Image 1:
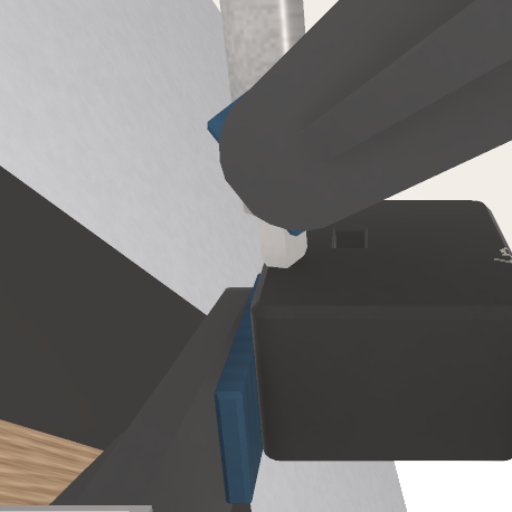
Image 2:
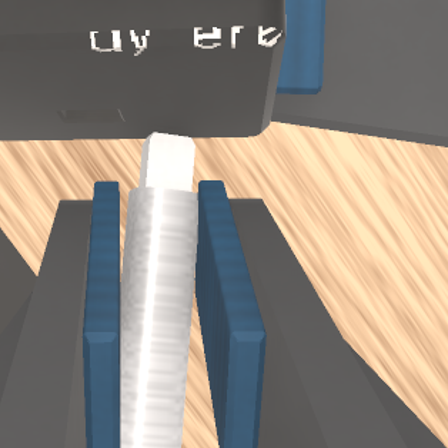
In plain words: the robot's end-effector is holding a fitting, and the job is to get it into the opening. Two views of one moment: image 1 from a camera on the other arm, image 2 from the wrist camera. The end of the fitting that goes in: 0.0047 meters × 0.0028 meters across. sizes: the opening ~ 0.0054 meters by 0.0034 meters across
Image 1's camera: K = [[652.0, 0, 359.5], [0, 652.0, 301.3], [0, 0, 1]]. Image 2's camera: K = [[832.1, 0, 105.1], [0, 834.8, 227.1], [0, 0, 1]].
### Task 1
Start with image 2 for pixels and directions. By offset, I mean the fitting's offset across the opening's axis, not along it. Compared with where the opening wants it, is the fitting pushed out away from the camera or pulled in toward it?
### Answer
Pushed out

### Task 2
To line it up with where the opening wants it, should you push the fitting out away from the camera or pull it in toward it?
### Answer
Pull in

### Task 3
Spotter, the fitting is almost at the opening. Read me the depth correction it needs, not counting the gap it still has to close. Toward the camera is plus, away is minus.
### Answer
+5.7 mm

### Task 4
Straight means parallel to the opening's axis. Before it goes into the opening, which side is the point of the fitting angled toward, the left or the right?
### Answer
It's angled toward the right.

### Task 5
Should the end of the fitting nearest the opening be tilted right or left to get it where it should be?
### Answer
left

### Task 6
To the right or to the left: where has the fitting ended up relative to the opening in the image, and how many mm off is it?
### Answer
To the right, 7.6 mm

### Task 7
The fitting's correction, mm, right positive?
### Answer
-7.6 mm

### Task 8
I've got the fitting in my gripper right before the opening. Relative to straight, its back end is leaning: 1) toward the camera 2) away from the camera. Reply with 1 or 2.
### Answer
2

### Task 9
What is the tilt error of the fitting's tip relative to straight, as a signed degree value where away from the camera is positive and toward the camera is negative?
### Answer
-3°
